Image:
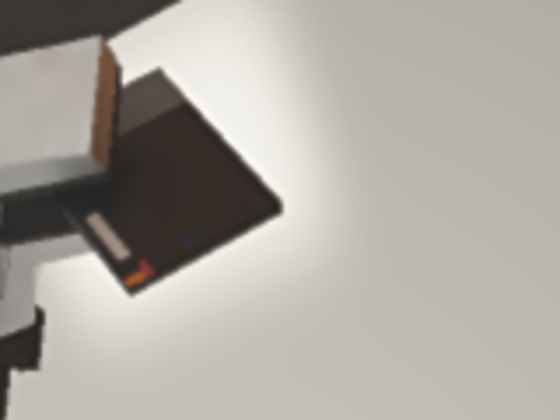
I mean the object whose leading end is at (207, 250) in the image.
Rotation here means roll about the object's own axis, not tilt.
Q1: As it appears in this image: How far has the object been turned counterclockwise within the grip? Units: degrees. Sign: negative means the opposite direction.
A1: -25

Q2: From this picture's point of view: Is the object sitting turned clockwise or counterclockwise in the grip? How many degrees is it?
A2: Clockwise, 25 deg
